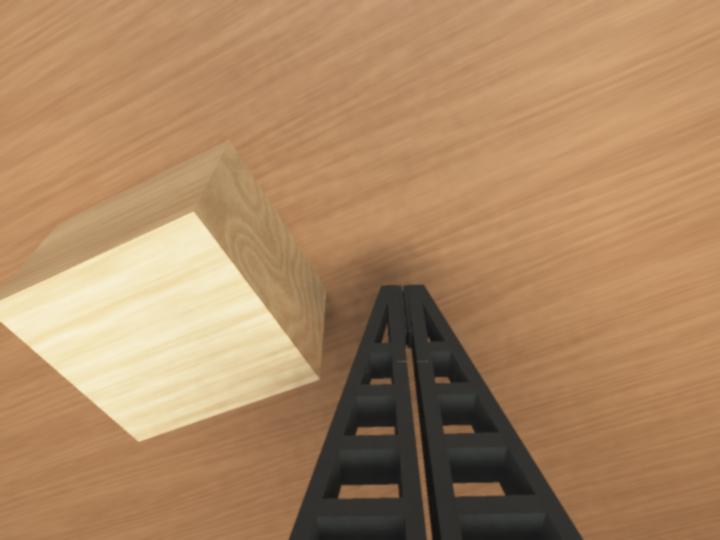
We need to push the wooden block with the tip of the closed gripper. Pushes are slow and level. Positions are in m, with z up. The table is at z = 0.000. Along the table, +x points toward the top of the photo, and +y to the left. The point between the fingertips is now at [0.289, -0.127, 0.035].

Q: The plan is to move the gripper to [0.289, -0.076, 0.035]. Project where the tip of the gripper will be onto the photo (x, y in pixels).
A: [215, 296]

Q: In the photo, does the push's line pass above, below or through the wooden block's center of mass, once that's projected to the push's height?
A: Above it

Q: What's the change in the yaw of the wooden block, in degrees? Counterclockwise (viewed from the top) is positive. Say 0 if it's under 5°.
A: 10

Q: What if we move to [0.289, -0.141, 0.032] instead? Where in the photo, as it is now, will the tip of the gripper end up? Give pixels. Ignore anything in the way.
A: [449, 287]

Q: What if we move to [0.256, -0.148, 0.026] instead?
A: [458, 358]

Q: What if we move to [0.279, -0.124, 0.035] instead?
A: [389, 321]
